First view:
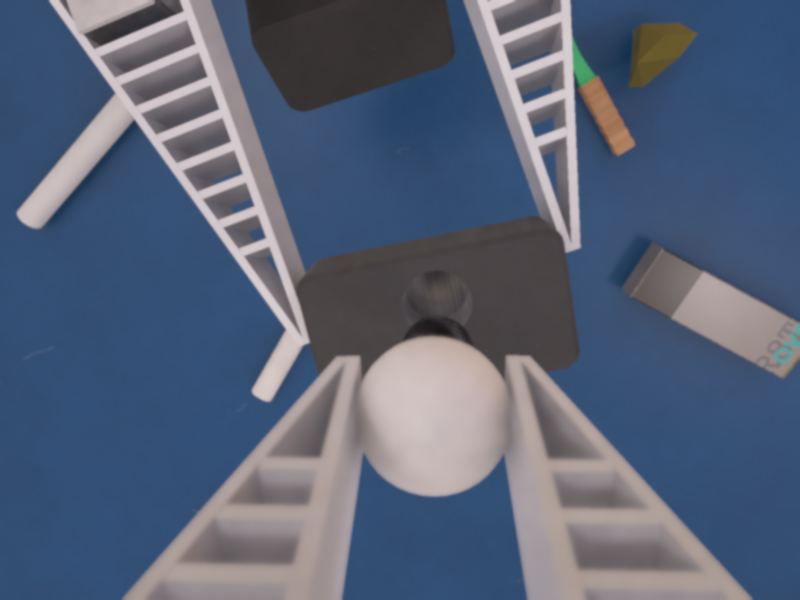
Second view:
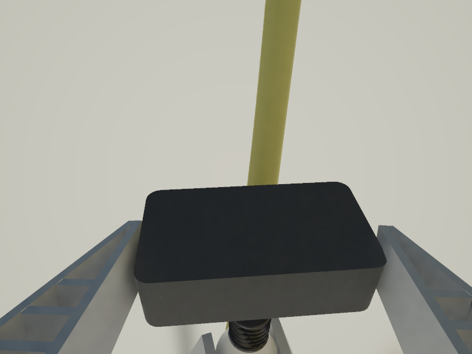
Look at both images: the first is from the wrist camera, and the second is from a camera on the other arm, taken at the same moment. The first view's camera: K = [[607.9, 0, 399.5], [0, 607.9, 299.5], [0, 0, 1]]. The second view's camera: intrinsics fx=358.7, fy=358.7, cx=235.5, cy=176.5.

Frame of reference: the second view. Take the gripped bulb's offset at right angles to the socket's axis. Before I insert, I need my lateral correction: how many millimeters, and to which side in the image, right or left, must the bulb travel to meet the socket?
1.3 mm, right
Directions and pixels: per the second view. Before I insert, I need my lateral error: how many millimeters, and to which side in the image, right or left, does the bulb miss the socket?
1.3 mm, left
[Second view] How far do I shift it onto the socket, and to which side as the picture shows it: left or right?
1.3 mm to the right
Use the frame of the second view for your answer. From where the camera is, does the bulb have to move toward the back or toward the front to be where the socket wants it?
front
